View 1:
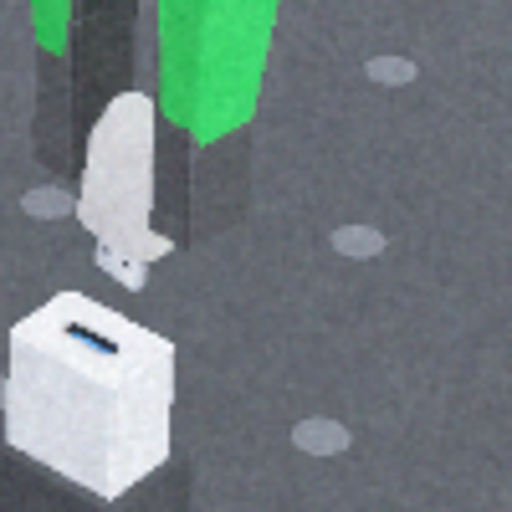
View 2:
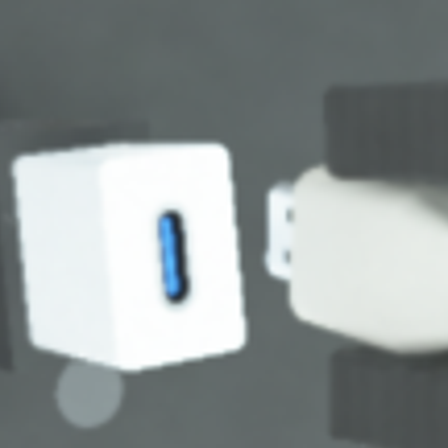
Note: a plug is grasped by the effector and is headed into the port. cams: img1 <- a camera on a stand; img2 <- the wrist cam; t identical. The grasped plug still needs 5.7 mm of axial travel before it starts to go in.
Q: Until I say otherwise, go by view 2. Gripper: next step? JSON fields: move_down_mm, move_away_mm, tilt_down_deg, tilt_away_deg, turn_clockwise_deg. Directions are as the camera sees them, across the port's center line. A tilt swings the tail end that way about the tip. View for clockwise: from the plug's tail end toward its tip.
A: {"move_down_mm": 3.5, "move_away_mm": -6.9, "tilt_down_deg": -6, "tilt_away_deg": -2, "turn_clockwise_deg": -3}
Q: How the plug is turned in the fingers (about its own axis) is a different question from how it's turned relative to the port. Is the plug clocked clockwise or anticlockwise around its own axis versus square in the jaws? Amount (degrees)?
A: anticlockwise, 1°
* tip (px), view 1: (119, 273)
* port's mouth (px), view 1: (91, 339)
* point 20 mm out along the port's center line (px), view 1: (96, 214)
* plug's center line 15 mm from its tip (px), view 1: (133, 185)
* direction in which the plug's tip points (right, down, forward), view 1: [-0.11, 0.84, 0.53]
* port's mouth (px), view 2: (173, 256)
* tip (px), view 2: (279, 228)
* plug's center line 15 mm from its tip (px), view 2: (381, 258)
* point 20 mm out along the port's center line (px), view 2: (299, 272)
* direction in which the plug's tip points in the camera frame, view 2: [-0.46, -0.05, 0.88]
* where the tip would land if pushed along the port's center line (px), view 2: (245, 225)
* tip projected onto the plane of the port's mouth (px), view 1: (117, 307)
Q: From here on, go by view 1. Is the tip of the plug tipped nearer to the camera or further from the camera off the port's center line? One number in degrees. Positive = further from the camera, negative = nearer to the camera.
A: 4
